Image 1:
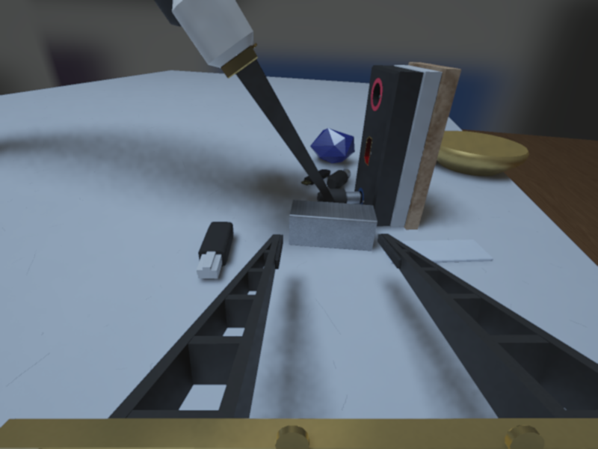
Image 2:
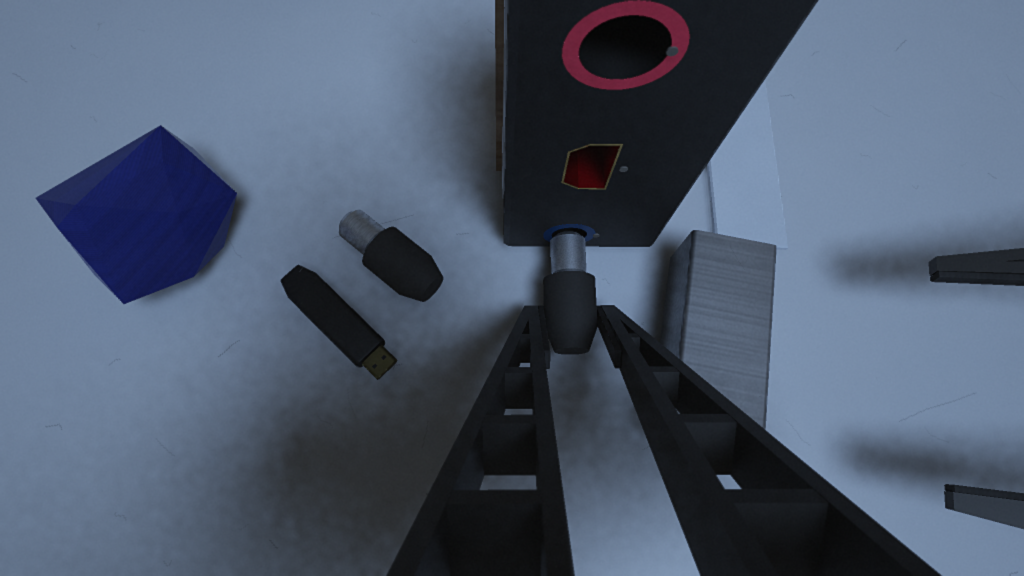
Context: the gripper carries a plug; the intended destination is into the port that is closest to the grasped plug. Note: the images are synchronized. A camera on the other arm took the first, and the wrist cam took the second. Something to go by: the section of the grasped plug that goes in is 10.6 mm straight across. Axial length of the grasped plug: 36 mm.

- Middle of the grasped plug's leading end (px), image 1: (360, 197)
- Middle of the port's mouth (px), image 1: (360, 197)
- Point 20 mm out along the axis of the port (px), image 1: (337, 197)
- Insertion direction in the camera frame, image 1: [0.99, -0.03, 0.13]
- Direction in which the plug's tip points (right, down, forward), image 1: [0.99, -0.03, 0.13]
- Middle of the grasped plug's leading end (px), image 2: (567, 236)
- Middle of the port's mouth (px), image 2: (569, 234)
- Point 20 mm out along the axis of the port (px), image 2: (571, 297)
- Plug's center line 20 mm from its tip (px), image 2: (569, 298)
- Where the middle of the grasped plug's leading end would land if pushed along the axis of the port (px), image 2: (567, 235)
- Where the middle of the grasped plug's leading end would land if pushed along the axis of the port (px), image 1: (360, 197)
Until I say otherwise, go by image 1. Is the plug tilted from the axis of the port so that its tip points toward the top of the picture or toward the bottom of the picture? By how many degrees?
0°
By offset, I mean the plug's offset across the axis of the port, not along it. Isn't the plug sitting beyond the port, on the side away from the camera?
Yes
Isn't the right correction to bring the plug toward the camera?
Yes
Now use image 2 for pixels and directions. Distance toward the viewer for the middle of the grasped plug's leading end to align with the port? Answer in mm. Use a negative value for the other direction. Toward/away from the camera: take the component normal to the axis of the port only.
0.7
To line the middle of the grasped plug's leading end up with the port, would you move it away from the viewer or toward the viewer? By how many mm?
0.7 mm toward
